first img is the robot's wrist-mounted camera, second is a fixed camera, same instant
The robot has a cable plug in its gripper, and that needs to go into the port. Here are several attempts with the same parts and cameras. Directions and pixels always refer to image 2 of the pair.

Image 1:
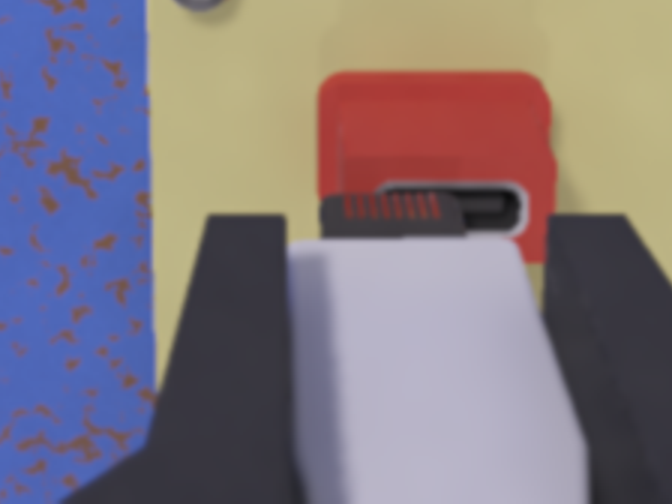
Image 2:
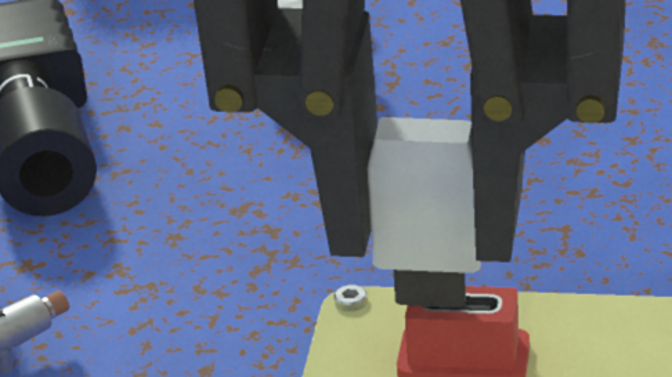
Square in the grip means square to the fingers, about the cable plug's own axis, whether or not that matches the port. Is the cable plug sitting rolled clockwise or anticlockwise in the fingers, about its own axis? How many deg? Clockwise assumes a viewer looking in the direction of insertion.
0.0°

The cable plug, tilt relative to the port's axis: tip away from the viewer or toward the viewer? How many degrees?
away, 2.2°

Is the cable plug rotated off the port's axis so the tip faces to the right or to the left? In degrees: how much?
left, 0.4°

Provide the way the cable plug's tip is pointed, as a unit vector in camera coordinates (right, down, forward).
[0.00, 0.77, 0.64]

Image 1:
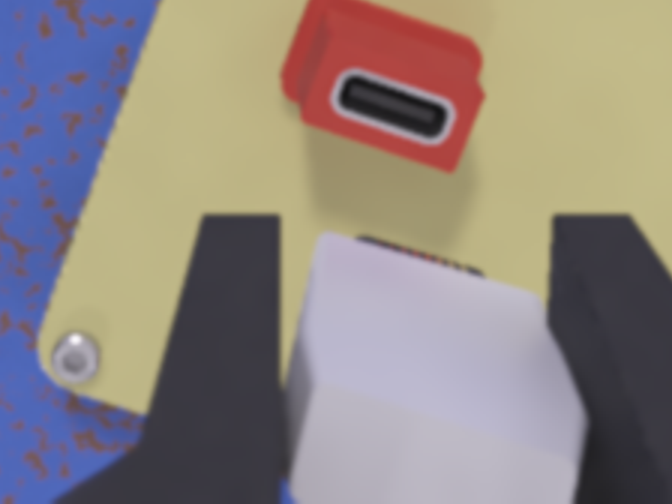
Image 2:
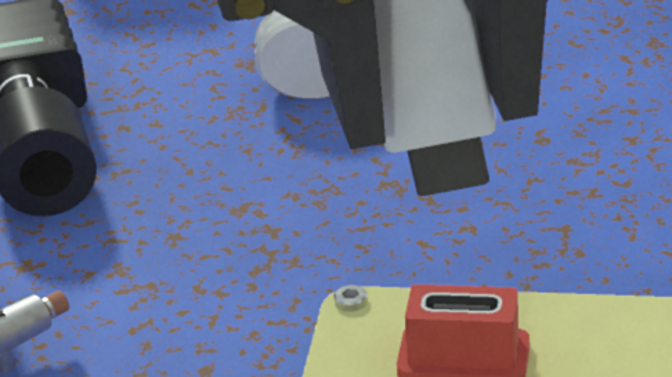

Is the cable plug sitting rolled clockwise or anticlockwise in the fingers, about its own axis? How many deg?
clockwise, 14.6°

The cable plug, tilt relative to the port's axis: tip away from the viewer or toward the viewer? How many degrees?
toward, 11.1°

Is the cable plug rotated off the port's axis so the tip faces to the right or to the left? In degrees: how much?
right, 9.9°

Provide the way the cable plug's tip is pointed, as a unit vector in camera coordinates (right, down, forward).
[0.19, 0.88, 0.44]
